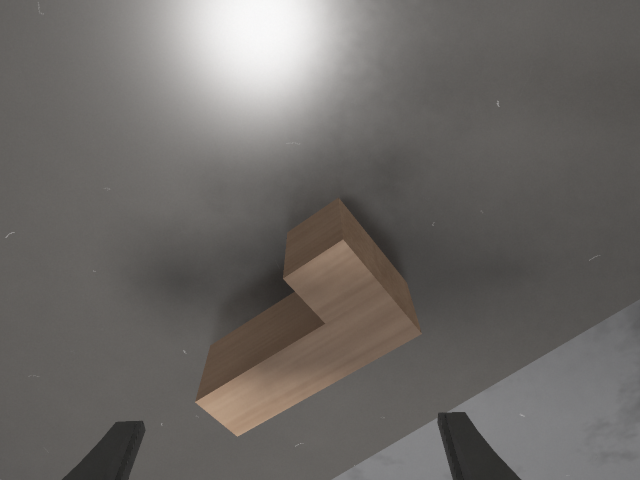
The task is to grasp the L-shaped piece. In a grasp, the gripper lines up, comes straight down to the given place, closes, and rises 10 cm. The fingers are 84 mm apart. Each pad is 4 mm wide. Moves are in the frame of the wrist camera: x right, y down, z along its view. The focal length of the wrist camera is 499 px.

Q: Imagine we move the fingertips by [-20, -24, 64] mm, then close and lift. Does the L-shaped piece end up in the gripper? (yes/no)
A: no

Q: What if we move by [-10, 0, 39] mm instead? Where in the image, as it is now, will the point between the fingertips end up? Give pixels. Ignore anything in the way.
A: [269, 381]
